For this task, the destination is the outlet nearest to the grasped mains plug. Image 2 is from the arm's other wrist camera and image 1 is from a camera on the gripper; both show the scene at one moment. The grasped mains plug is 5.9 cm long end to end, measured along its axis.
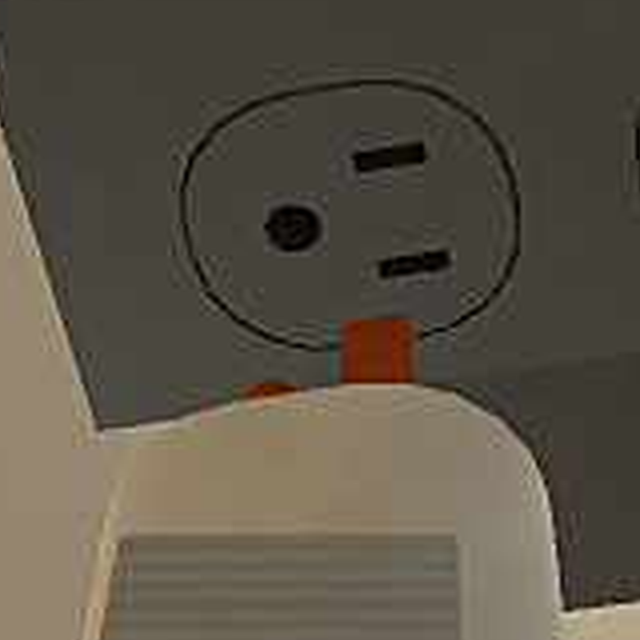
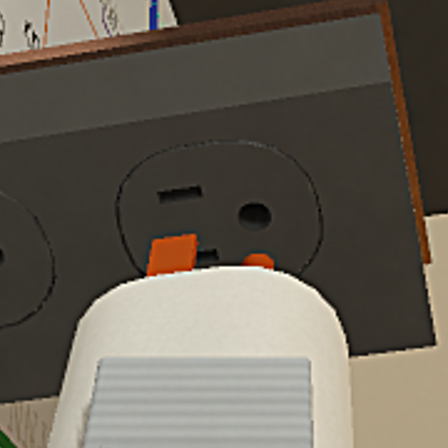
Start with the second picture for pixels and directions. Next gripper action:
Move the grasped mains plug 1 mm left and 5 mm away from the camera. Then slide it straight in.
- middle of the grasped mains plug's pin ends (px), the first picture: (335,386)
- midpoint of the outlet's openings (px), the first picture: (350,219)
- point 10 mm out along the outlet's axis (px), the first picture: (348,281)
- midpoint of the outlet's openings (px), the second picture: (219,222)
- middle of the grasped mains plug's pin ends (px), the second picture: (218,269)
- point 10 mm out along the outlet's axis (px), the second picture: (215,262)
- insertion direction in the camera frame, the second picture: [0.03, -0.38, 0.92]
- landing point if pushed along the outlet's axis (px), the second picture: (224,194)
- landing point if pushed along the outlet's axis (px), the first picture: (341,265)
